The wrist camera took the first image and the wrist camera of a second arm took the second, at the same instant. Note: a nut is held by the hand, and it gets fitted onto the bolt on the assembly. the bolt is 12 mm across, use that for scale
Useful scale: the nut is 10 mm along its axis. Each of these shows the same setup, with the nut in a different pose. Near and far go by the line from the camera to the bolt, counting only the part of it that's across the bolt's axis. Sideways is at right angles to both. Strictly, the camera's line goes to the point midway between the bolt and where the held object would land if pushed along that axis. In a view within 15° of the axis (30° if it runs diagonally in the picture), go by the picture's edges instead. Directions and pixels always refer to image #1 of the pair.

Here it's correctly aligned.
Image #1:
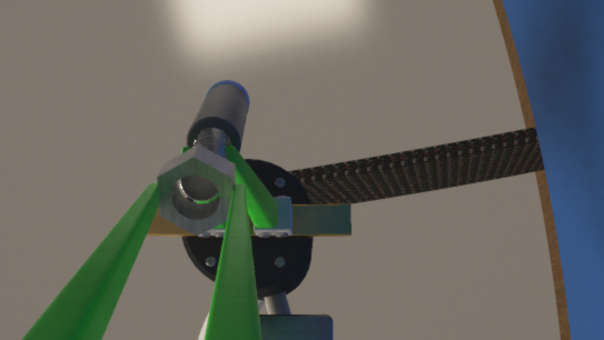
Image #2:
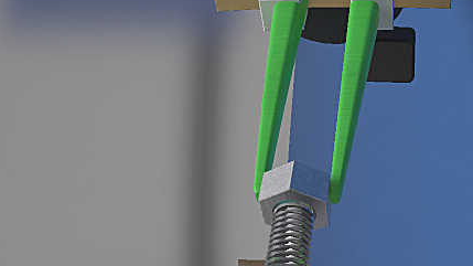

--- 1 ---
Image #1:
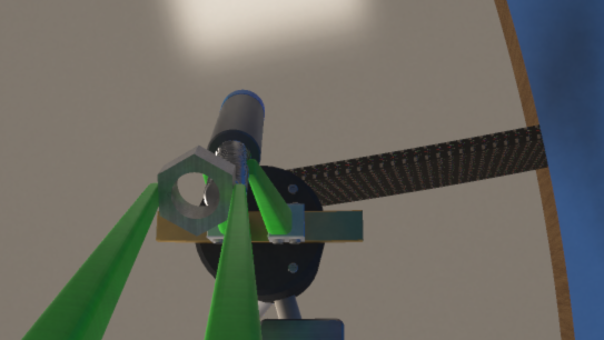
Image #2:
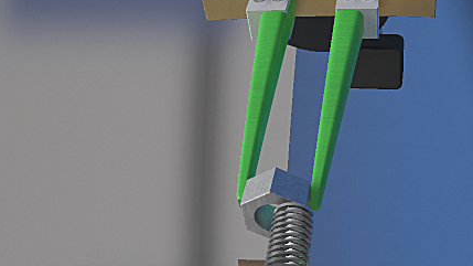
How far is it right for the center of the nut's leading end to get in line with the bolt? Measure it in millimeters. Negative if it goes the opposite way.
+7.4

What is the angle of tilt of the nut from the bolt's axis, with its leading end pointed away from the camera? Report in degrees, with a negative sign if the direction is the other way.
+6

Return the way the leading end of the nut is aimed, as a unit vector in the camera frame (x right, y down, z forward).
[0.03, -0.18, 0.98]

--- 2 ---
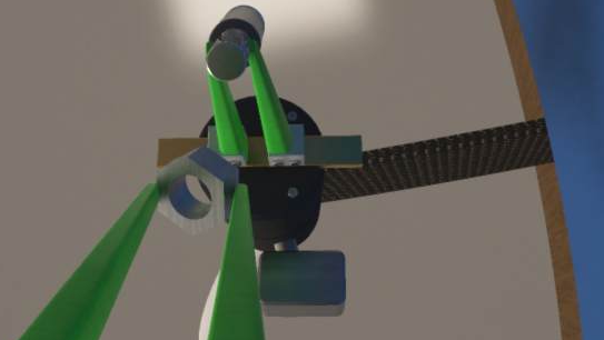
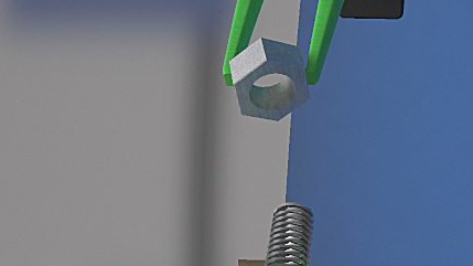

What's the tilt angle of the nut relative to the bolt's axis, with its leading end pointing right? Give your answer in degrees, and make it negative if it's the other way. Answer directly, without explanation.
+17

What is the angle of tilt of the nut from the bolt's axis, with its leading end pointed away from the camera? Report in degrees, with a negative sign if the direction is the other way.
-7

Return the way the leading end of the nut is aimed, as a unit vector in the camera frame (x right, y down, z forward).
[0.35, -0.27, 0.90]
